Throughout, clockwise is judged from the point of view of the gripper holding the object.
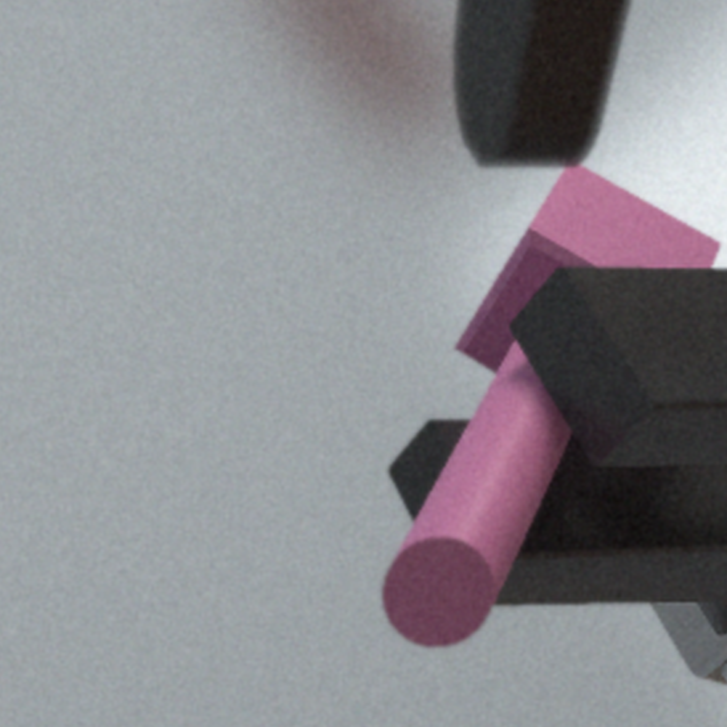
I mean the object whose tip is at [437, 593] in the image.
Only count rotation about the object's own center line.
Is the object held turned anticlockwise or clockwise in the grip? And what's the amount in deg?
Clockwise, 6.0°
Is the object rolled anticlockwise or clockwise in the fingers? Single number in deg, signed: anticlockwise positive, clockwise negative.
-6.0
